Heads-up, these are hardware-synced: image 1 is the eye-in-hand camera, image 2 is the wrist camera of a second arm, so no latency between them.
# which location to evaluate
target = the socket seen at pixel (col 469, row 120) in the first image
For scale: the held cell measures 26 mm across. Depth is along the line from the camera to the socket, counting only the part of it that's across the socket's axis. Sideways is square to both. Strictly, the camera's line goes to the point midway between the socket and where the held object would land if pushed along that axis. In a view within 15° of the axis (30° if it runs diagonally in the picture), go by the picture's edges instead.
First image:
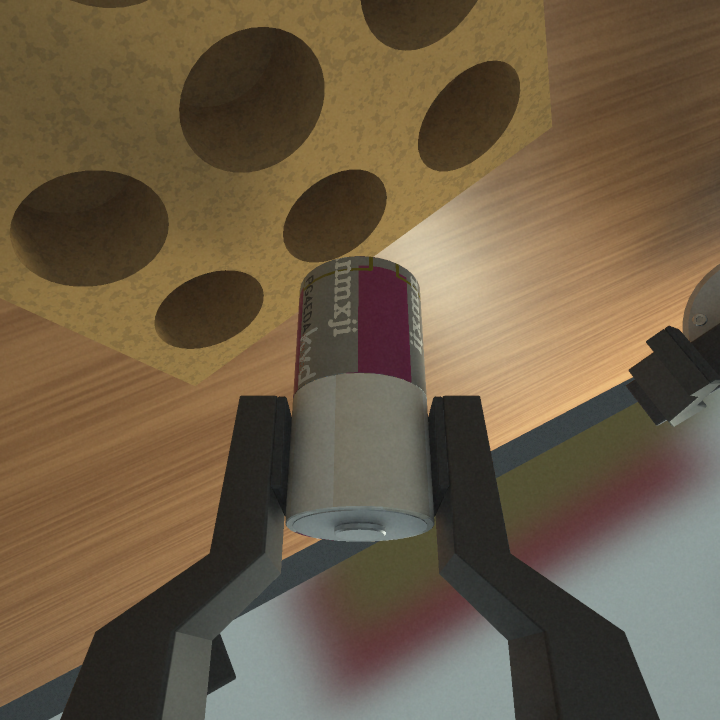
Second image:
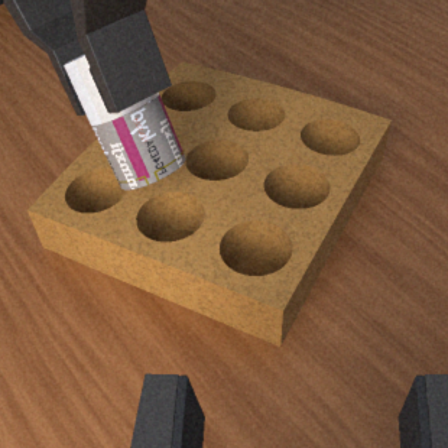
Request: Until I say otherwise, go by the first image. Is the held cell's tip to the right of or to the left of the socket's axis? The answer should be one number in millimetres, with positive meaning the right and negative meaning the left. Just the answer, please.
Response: -41.6
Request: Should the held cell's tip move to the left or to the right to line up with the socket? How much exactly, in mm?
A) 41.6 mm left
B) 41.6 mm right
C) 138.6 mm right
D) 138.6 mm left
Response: B
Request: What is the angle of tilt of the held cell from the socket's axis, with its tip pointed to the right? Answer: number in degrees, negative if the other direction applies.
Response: +24.7
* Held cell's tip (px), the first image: (360, 293)
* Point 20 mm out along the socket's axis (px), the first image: (522, 174)
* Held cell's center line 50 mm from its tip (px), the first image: (360, 527)
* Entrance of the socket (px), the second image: (256, 247)
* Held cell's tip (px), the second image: (153, 172)
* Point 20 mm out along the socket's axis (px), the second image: (256, 209)
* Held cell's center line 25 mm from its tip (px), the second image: (126, 111)
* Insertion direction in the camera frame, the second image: [-0.07, 0.52, 0.85]
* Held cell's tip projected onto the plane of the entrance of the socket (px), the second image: (160, 211)
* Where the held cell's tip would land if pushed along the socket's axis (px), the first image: (318, 230)
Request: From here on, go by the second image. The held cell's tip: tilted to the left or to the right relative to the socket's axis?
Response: Right
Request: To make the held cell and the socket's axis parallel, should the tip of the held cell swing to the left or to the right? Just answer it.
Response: Left
